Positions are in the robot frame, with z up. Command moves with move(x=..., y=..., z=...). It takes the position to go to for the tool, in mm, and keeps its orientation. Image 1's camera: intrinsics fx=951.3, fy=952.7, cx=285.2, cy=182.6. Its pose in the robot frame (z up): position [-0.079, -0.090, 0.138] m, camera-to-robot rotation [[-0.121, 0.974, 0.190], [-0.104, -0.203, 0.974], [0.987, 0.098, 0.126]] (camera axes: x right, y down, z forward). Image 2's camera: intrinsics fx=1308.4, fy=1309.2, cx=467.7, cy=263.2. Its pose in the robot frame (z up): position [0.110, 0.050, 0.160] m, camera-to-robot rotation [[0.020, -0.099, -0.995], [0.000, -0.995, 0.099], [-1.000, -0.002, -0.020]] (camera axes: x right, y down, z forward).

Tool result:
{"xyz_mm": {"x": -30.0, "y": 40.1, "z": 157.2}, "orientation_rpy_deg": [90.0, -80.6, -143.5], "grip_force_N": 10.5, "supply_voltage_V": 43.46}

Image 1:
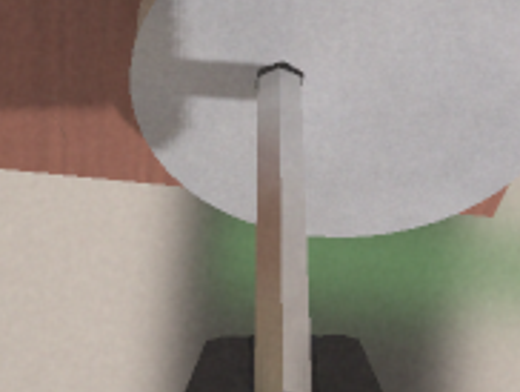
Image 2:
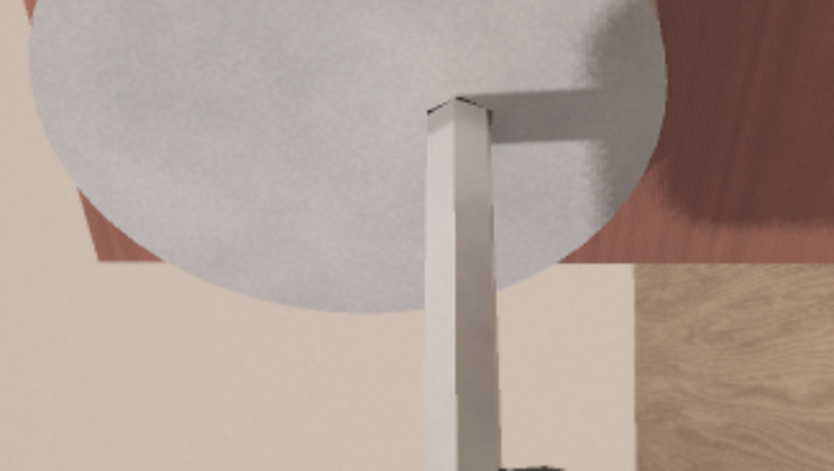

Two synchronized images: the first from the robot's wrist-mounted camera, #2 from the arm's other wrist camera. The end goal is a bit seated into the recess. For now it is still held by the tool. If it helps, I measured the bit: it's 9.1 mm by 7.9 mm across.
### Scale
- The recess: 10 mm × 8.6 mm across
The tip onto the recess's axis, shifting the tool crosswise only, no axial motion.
move(x=-30.5, y=39.7, z=157.1)
